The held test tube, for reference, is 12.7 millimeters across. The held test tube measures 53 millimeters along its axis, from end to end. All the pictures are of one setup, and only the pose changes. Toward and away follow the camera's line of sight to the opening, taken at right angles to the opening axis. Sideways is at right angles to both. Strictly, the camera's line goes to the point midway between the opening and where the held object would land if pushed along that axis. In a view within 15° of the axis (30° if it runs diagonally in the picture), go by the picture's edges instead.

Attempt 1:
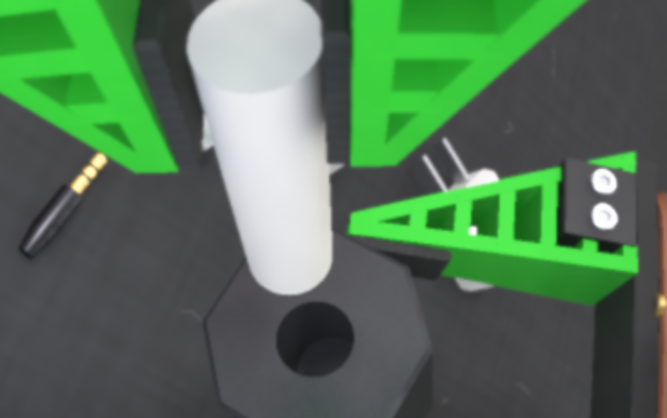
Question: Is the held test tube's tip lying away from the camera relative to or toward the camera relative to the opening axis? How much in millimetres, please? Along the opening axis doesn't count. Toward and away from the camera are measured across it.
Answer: 5.4 mm away

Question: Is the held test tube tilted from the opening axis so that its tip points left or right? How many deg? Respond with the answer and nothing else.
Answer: 5.8 deg left
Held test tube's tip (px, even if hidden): (290, 257)
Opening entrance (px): (314, 338)
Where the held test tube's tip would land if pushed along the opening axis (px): (313, 308)

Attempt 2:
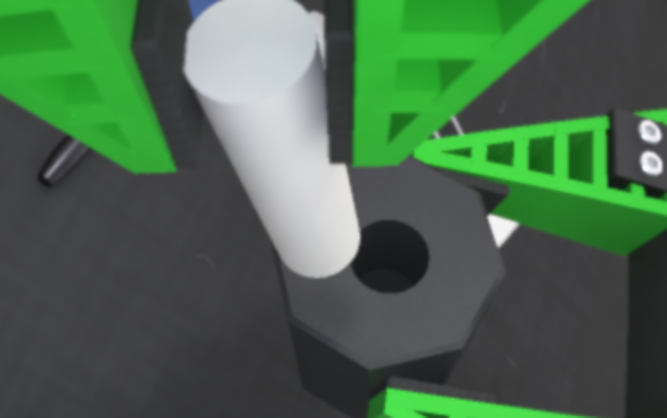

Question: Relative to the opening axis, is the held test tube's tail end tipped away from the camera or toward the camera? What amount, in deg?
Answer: 4.1 deg toward

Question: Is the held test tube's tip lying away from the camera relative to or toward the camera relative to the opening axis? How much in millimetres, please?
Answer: 5.2 mm toward

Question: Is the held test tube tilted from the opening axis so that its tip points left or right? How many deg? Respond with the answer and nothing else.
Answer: 5.1 deg right
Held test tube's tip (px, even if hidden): (318, 240)
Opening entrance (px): (389, 256)
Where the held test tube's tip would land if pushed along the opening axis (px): (321, 281)
